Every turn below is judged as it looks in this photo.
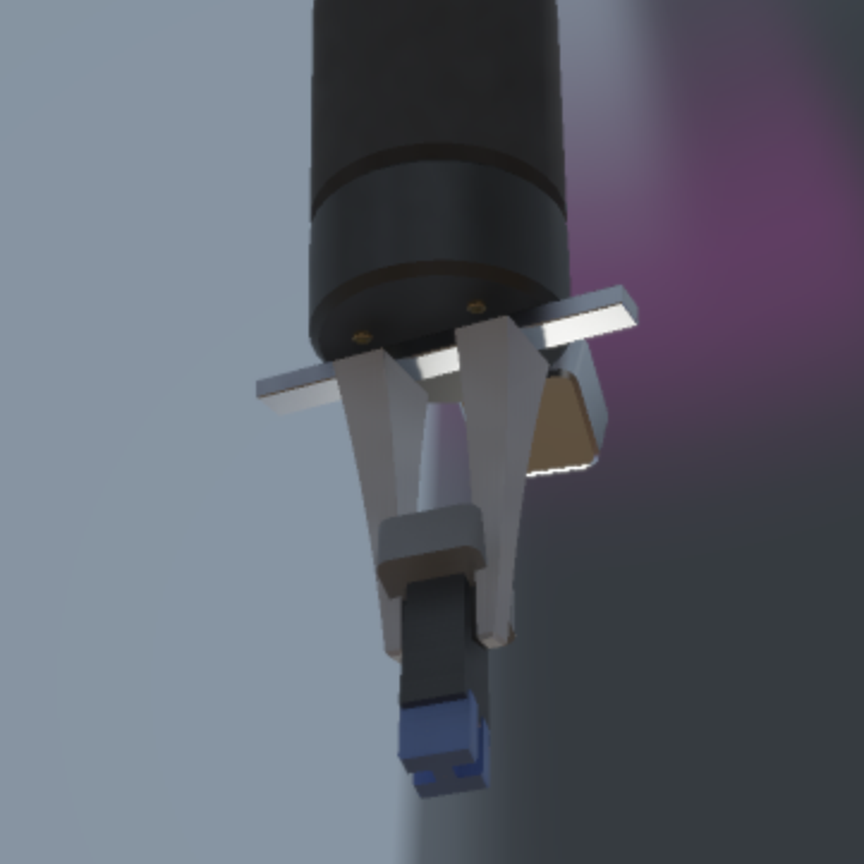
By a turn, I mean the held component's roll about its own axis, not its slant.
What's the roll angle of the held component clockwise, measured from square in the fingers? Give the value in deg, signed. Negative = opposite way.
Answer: 8
